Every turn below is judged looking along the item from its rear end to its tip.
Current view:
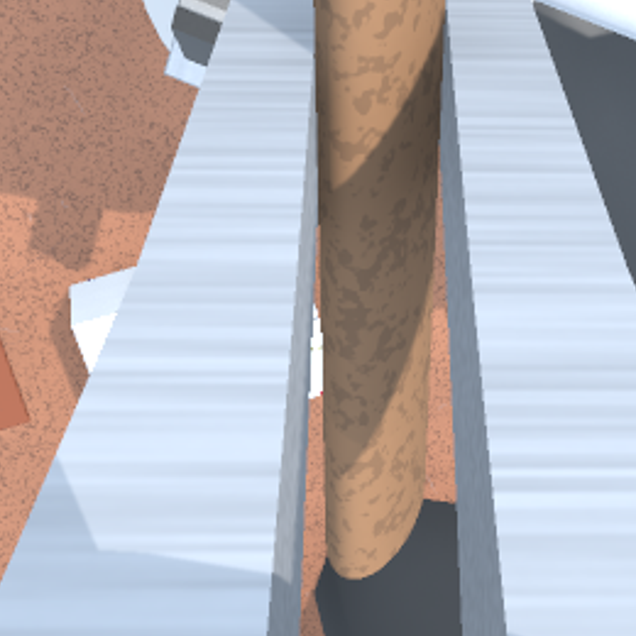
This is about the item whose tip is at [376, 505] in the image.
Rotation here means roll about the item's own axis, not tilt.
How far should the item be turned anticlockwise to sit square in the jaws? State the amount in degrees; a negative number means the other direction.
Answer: 17
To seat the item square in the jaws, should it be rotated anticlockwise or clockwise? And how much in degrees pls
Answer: 17 degrees anticlockwise
